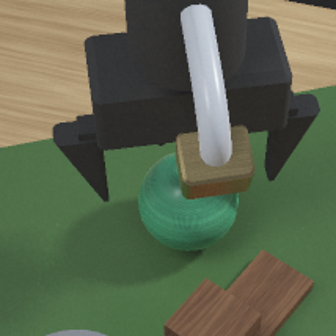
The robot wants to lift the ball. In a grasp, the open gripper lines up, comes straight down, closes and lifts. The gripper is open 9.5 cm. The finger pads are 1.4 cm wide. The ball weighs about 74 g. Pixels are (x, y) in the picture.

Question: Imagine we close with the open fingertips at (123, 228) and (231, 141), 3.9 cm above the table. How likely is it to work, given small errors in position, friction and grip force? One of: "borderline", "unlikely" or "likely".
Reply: likely
